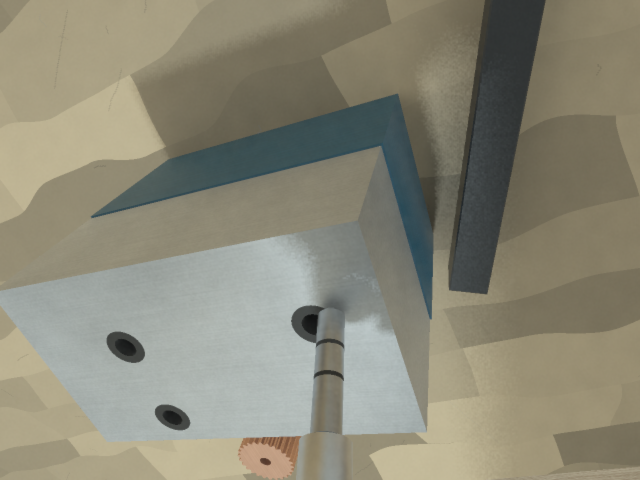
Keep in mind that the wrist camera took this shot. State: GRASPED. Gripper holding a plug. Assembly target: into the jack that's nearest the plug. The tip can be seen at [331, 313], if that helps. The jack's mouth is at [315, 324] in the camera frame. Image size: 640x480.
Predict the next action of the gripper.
Swing the plug's tail end 12 degrees to the left and 12 degrees nearer to the camera, pivoting on its tip. Shift the plug 2.9 mm to the left and 6.0 mm further from the camera. Then slide it straight in.
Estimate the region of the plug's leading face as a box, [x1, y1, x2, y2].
[322, 307, 340, 318]
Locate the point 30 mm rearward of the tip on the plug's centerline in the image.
[325, 442]
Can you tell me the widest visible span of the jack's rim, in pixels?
27 px
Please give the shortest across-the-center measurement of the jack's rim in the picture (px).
20 px
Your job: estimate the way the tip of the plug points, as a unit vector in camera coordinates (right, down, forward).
[0.05, -0.72, 0.70]
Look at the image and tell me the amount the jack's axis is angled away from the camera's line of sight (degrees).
43 degrees
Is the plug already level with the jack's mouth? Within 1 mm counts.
yes
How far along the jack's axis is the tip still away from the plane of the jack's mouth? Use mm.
0.8 mm
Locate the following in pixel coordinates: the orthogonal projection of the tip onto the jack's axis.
[314, 327]
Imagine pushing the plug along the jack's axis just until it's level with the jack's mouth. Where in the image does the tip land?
[332, 310]
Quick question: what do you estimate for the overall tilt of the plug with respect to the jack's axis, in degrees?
17 degrees
